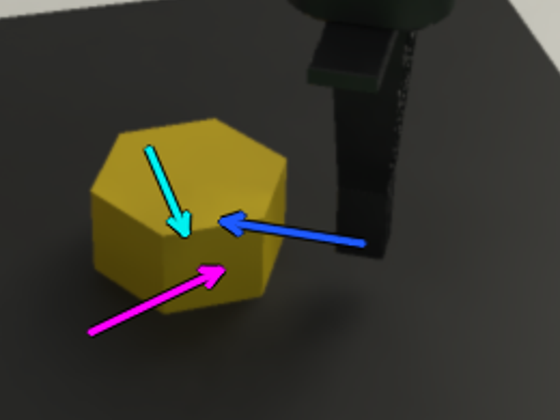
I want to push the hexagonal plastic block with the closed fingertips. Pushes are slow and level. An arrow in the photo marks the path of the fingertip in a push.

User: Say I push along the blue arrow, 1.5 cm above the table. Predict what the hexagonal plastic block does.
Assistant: It slides along with almost no turn.
